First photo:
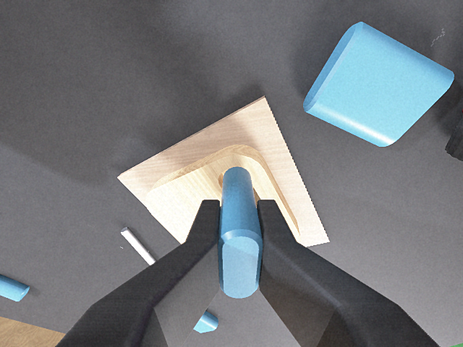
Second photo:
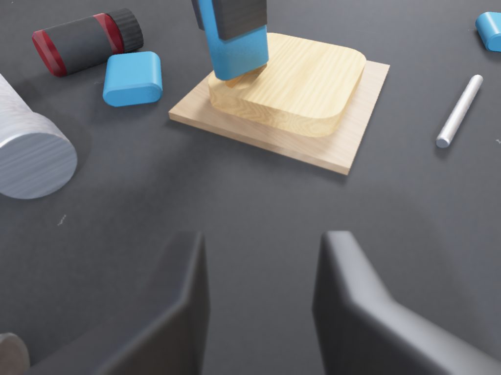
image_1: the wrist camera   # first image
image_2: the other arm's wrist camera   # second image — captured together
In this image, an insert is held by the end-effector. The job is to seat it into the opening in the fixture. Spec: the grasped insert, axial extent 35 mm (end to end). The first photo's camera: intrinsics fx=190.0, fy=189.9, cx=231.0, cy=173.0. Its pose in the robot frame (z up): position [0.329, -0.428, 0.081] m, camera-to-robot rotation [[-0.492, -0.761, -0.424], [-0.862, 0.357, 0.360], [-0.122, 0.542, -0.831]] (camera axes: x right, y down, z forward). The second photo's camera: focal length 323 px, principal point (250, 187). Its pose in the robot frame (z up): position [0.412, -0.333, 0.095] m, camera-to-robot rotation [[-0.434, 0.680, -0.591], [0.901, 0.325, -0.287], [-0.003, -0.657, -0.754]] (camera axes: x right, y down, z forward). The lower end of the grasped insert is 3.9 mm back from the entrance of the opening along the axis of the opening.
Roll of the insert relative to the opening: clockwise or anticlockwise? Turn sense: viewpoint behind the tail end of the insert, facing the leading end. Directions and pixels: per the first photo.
clockwise
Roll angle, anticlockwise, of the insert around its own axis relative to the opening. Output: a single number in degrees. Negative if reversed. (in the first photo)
-29
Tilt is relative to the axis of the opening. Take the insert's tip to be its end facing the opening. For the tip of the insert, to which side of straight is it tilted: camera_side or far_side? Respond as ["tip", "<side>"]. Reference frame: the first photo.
["tip", "far_side"]
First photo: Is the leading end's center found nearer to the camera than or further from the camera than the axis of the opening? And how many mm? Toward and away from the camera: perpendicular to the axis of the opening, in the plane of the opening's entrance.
3.3 mm nearer
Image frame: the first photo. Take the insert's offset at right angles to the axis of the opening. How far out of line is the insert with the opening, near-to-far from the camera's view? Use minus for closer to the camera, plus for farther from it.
-3.3 mm
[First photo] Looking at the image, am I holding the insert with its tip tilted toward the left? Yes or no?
Yes
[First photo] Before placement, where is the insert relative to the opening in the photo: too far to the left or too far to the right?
It's too far to the left.
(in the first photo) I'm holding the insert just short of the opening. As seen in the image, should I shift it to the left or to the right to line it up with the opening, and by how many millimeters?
To the right, 2.6 mm
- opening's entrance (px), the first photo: (242, 195)
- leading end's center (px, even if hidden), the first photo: (236, 194)
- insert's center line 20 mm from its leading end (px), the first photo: (238, 229)
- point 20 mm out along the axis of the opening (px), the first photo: (238, 230)
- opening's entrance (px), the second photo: (246, 72)
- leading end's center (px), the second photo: (242, 69)
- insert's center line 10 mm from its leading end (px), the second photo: (239, 47)
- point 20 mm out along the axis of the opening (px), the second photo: (245, 30)
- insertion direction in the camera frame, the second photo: [0.00, 0.66, 0.75]
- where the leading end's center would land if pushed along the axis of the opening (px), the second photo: (243, 77)
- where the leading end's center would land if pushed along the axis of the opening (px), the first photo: (237, 189)
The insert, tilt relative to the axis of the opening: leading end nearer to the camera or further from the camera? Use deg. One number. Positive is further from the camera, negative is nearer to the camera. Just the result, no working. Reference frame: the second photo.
-4
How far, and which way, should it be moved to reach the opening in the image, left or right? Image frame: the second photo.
1.7 mm right
